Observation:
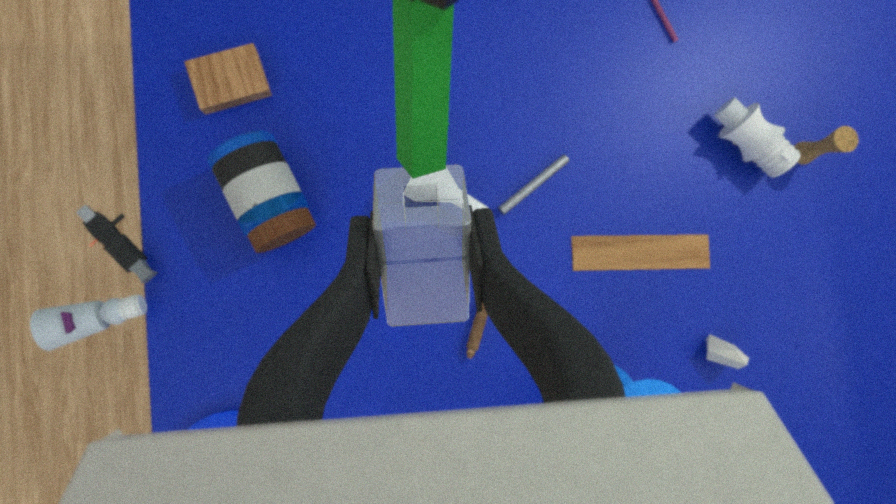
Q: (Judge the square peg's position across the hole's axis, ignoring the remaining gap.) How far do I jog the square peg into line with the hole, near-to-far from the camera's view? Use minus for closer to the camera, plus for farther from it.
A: +9.8 mm

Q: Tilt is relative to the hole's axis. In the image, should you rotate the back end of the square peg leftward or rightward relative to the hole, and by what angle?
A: Leftward, 3°

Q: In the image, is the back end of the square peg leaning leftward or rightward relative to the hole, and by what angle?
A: Rightward, 3°

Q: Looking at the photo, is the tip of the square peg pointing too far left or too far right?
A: It's pointing too far left.

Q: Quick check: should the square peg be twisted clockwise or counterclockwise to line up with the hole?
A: clockwise
